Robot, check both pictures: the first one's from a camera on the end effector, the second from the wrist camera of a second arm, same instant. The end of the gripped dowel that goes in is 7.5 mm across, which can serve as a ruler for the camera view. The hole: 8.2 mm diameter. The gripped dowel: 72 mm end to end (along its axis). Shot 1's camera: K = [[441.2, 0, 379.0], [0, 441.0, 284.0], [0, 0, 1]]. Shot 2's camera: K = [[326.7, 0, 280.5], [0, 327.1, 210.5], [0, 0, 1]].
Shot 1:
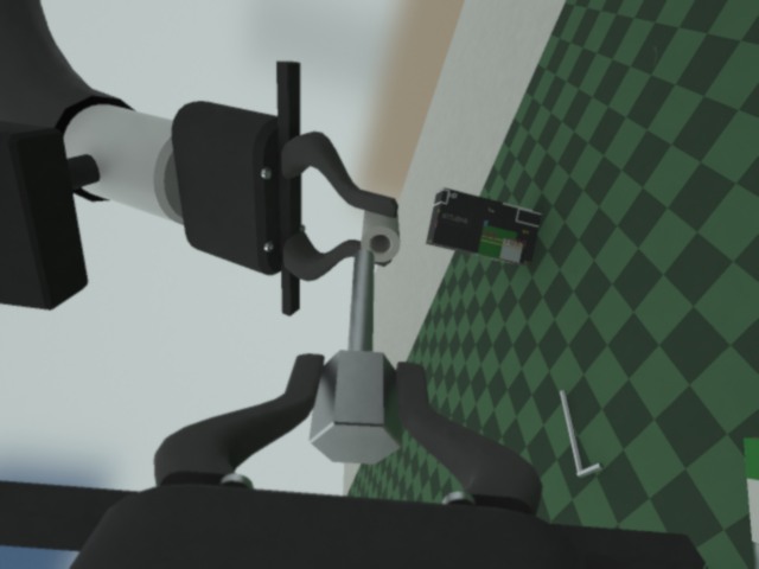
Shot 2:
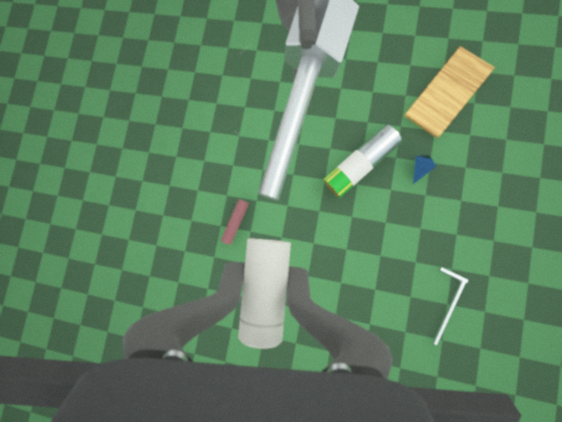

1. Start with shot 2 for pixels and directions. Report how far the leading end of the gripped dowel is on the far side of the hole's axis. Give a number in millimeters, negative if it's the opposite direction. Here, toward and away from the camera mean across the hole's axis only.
-5.9
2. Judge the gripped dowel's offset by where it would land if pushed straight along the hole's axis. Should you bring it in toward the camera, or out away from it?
Out away from it
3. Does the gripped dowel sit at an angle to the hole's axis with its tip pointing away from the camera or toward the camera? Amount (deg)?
1° toward
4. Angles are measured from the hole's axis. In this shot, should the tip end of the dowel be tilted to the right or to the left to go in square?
It should be tilted to the right.
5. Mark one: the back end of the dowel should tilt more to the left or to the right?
left
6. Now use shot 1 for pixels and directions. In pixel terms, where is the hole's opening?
(380, 244)
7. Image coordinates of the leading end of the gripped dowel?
(364, 257)
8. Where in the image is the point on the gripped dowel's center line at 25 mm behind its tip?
(362, 306)
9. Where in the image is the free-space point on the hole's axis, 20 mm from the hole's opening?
(380, 268)
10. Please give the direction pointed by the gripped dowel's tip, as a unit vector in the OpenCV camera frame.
[0.00, -0.68, 0.73]
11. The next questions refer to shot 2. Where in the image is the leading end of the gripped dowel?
(268, 196)
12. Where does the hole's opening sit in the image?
(269, 240)
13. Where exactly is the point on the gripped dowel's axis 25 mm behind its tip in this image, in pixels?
(289, 129)
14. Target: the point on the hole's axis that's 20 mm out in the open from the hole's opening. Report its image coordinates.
(274, 185)
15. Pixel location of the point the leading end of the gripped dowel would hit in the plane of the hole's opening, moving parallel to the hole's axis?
(264, 241)
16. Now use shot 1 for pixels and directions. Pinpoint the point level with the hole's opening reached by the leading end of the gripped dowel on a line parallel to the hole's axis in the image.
(365, 239)
